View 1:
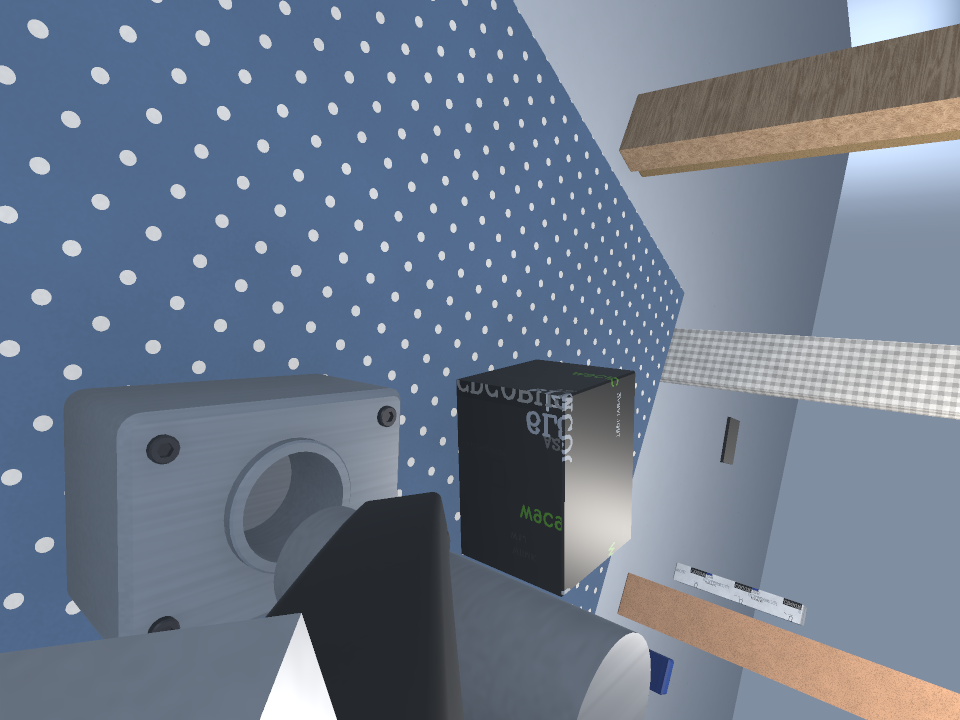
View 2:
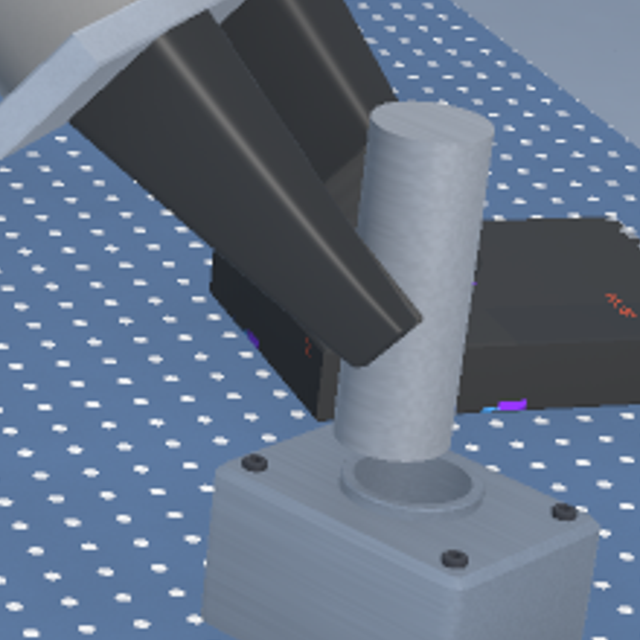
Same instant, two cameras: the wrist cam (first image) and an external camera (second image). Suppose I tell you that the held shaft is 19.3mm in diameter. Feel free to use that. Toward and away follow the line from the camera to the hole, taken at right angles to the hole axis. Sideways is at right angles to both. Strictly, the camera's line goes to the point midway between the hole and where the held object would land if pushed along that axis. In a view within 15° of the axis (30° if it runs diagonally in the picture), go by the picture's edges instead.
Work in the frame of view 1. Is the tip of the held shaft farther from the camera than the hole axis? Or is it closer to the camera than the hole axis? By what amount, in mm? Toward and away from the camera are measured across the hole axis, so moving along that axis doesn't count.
4.3 mm farther
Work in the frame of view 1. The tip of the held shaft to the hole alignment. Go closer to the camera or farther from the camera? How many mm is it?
4.3 mm closer
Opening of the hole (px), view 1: (296, 506)
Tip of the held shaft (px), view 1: (326, 562)
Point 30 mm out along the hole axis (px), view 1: (410, 561)
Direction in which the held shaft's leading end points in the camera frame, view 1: [-0.76, -0.10, 0.64]
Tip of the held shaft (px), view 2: (391, 436)
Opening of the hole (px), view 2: (412, 477)
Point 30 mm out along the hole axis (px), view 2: (435, 308)
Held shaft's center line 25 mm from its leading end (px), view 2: (410, 292)
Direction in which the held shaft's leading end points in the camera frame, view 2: [-0.12, 0.87, 0.48]
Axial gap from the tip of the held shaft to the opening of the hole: 9.4 mm
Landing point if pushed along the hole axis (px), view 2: (384, 488)
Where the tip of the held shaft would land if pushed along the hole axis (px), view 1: (296, 545)
